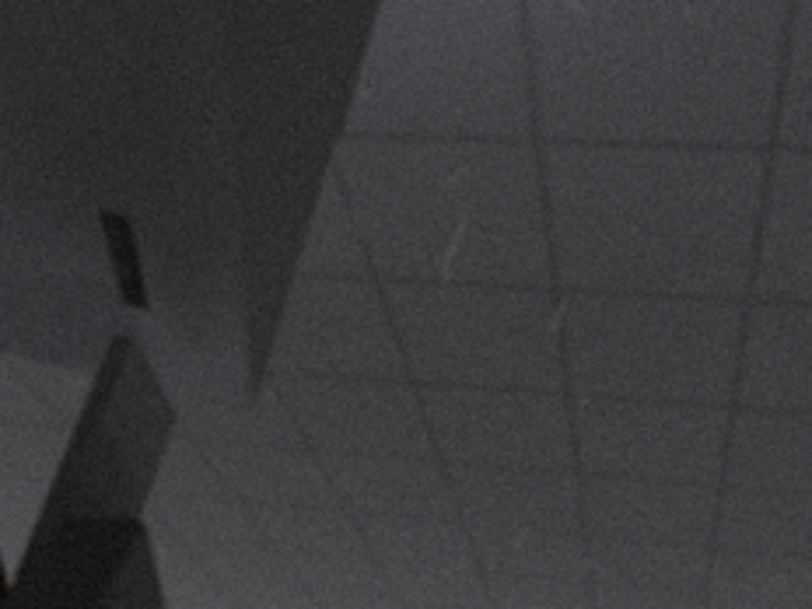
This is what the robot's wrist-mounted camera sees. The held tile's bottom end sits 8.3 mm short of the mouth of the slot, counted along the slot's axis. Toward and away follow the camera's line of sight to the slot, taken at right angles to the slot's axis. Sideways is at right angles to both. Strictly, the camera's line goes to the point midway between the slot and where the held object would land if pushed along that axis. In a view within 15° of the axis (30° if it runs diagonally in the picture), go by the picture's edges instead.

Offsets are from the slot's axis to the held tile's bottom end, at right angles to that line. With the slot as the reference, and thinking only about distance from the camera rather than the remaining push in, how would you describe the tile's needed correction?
Closer to the camera
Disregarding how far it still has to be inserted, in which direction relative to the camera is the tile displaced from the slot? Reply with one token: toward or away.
away
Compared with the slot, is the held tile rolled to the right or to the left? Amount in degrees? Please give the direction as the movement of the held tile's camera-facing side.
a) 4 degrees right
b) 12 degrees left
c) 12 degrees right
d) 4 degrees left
b
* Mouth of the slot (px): [125, 263]
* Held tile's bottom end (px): [148, 376]
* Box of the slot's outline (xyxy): [98, 208, 149, 310]
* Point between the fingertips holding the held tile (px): [47, 594]
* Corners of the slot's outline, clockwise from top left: [98, 208], [128, 216], [149, 310], [122, 304]
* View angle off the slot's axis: 58 degrees
